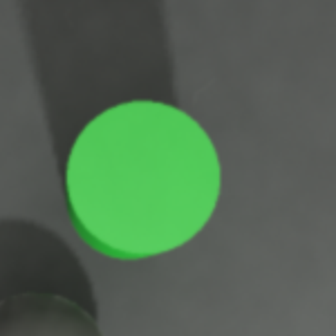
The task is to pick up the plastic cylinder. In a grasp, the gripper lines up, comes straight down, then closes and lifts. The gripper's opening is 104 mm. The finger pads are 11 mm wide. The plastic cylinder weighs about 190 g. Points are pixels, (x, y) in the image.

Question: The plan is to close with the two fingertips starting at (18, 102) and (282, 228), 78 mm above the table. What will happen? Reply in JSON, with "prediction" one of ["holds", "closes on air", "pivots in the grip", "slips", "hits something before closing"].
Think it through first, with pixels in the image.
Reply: Way in: clear.
The fingers overlap it by 26 mm from their tips.
Width at the pads: 50 mm
Once gripped, the pads press on it about 5° from head-on.
Weight: about 190 g
Center of mass: (135, 187), 7 mm horizontally from the middle of where it's gripped
The pads can hold that.
Answer: {"prediction": "holds"}
